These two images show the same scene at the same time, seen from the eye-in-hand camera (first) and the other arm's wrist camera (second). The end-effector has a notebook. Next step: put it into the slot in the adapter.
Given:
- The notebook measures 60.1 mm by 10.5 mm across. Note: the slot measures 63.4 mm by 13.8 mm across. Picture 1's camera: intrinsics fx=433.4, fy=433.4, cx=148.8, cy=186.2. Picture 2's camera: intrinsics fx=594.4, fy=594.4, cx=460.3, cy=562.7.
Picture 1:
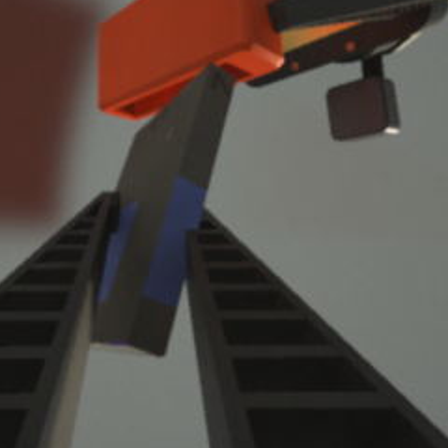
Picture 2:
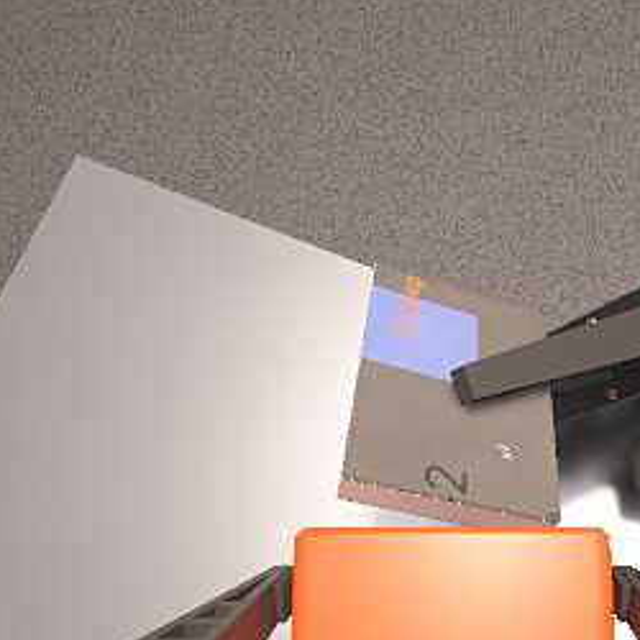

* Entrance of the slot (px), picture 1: (173, 95)
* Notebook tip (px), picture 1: (179, 108)
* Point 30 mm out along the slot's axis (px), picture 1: (174, 170)
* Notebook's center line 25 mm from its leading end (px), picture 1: (161, 162)
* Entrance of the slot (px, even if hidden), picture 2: (439, 534)
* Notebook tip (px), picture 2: (451, 511)
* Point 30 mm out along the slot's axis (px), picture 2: (440, 426)
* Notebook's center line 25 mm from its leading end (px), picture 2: (453, 442)
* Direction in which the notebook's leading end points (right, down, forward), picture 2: [-0.02, 0.85, -0.53]
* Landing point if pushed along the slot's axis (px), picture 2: (451, 534)
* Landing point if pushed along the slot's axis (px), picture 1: (178, 93)
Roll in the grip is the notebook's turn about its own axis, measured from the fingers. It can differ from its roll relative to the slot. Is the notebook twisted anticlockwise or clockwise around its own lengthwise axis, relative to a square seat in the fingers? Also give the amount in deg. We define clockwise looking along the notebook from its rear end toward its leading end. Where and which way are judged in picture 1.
27° clockwise
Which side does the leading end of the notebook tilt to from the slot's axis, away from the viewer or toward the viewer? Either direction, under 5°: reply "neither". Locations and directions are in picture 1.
Away
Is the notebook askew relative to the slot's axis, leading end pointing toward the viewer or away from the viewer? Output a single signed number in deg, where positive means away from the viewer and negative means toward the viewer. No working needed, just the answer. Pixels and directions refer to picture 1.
19
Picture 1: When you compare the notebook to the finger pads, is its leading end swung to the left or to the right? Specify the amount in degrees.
16° right
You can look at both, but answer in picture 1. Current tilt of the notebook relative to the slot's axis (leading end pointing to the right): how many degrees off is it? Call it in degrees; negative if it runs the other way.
15
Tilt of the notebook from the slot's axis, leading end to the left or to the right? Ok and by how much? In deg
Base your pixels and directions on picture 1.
15° right
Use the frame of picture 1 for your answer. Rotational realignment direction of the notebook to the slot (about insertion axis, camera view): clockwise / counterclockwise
clockwise
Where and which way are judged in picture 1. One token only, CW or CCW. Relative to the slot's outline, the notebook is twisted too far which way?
CCW
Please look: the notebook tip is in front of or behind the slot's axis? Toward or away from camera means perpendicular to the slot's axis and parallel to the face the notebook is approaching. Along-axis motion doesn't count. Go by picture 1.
In front
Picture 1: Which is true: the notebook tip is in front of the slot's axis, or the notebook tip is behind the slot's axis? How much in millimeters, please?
2.0 mm in front
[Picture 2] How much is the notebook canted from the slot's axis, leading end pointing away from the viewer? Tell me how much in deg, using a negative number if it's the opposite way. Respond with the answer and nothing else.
-24
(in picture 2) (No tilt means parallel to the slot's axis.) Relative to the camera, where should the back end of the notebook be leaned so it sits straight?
Toward the camera
